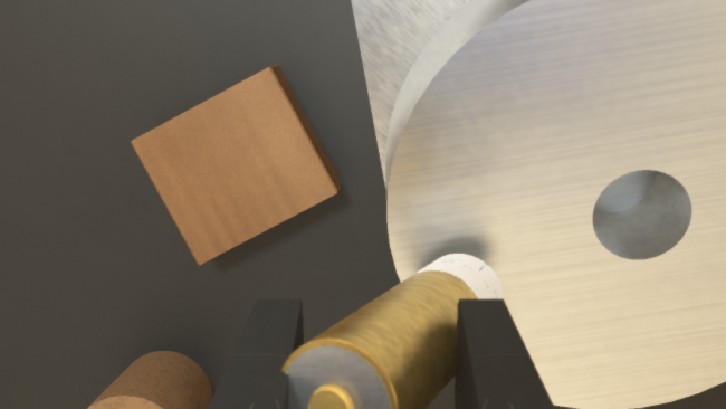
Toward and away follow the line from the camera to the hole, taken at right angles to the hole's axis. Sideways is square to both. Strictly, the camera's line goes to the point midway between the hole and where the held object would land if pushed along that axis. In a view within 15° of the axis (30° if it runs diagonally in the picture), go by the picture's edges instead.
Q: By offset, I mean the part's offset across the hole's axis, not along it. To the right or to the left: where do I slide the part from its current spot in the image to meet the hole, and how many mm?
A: To the right, 32 mm
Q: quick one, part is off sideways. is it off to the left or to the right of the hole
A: to the left
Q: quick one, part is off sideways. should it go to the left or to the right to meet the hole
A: to the right
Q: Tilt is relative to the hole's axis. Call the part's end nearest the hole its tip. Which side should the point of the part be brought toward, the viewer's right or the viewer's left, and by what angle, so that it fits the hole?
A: The viewer's left, 13°
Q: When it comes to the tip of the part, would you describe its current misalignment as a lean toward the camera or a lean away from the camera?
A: Away
